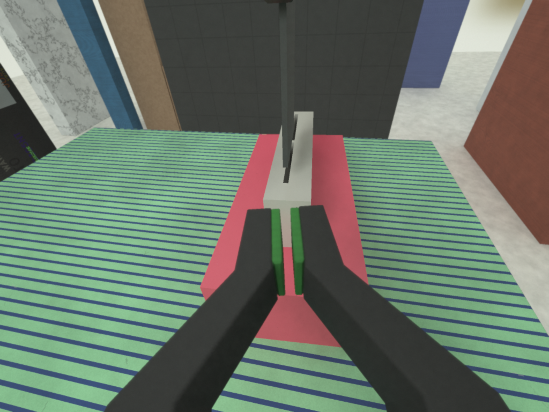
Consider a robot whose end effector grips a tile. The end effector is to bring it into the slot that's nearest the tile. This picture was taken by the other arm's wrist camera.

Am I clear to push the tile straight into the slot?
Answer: Yes. It's lined up and straight, so slide it straight in.
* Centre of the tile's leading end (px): (289, 146)
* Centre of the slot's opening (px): (289, 160)
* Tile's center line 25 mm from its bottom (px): (288, 103)
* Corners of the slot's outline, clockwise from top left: (290, 142), (294, 142), (288, 183), (283, 182)
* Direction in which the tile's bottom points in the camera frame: [0.04, 0.77, 0.64]
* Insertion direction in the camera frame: [0.04, 0.76, 0.65]
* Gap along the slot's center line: 9.5 mm
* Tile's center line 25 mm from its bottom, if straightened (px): (288, 103)
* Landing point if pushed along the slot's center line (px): (289, 160)
